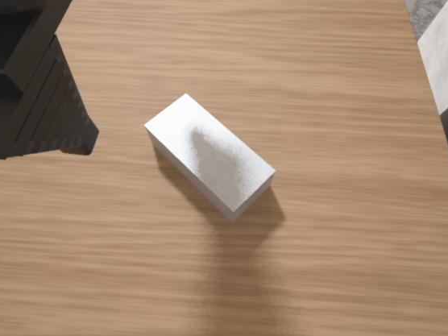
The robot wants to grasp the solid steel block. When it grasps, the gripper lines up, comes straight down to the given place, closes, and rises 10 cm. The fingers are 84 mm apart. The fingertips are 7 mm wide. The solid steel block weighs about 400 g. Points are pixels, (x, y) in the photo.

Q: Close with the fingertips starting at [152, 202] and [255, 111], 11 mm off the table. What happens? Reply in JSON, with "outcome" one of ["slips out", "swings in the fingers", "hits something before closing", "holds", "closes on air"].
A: {"outcome": "holds"}
